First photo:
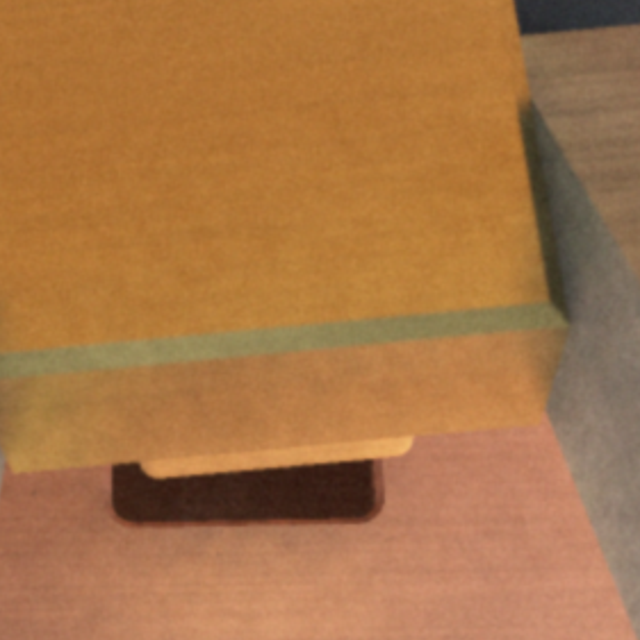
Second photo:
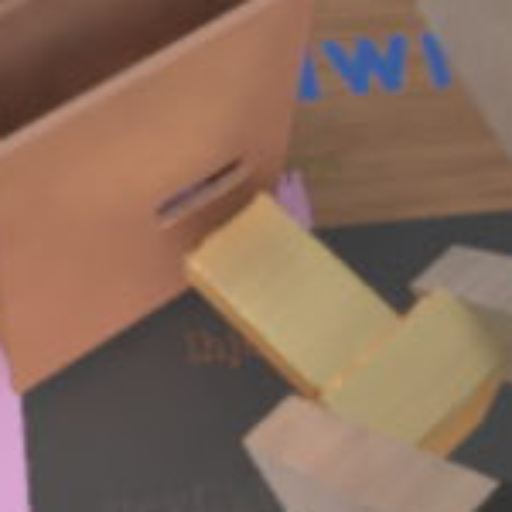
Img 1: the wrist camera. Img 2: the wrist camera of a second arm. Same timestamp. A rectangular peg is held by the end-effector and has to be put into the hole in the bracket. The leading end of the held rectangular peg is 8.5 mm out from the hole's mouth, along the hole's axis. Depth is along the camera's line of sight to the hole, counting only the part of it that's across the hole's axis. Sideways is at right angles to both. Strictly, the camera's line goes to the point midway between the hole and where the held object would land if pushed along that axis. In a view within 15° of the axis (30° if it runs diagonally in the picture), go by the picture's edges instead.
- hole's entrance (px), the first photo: (243, 465)
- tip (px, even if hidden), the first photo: (273, 420)
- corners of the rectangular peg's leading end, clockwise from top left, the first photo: (150, 394), (388, 372), (398, 446), (155, 468)
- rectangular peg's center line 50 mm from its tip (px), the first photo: (245, 125)
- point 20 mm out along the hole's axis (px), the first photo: (265, 379)
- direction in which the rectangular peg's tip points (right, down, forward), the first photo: [0.06, 0.43, 0.90]
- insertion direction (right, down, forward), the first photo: [-0.07, 0.45, 0.89]
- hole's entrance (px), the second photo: (204, 191)
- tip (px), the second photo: (222, 230)
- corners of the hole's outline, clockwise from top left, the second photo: (158, 208), (251, 152), (247, 175), (157, 230)
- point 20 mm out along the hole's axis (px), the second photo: (267, 269)
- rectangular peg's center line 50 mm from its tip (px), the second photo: (422, 422)
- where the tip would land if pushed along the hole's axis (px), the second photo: (196, 198)
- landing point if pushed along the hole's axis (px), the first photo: (263, 454)

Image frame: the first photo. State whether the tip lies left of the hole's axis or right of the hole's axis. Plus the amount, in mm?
right, 1.4 mm

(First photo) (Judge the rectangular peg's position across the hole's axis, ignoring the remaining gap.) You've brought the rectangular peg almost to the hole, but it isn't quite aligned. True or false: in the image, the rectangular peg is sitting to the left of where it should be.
False

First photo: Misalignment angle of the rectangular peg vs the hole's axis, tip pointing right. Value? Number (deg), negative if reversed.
7

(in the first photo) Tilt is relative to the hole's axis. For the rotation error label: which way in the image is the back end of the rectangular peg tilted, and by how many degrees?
Left, 7°

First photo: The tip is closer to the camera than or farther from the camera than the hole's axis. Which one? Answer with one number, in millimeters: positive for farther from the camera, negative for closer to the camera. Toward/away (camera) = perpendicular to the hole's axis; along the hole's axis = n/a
1.4

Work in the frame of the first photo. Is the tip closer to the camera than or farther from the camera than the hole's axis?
farther

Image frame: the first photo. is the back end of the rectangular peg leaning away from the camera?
no

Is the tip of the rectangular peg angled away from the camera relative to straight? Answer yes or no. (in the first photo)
yes

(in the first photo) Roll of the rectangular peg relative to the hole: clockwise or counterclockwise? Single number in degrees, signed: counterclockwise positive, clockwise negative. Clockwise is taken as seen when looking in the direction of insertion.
2

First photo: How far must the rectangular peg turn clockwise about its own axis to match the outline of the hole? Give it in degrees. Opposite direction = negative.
2
